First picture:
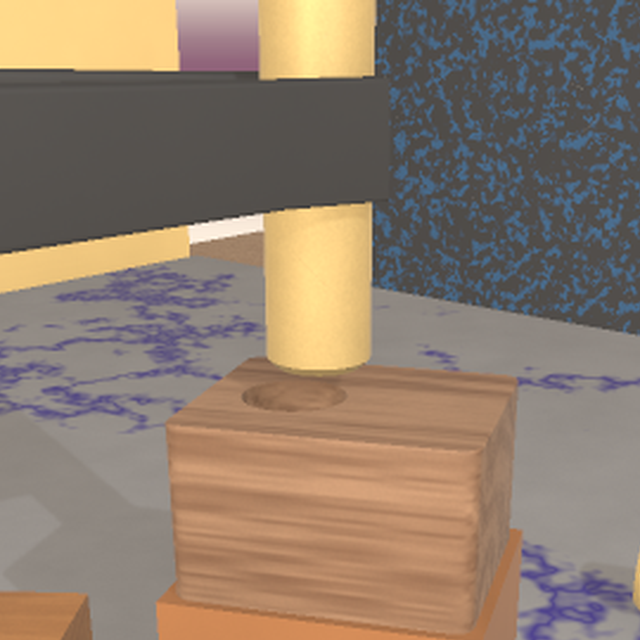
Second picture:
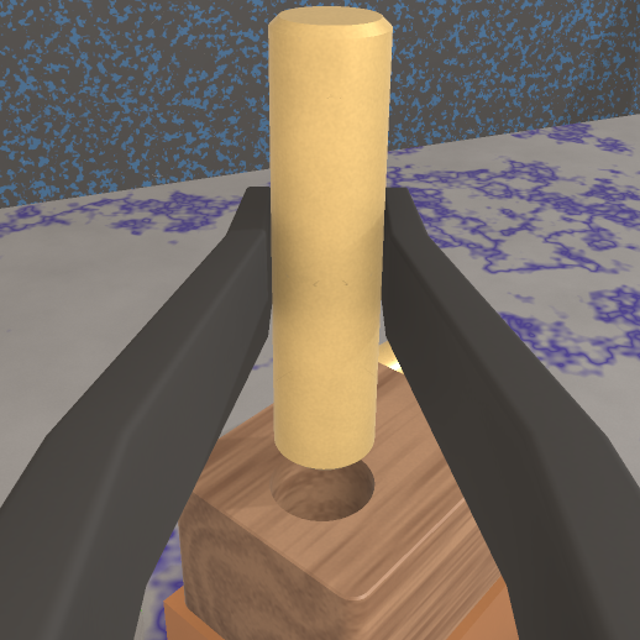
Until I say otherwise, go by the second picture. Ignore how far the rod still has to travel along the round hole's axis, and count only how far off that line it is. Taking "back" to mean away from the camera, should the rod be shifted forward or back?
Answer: forward
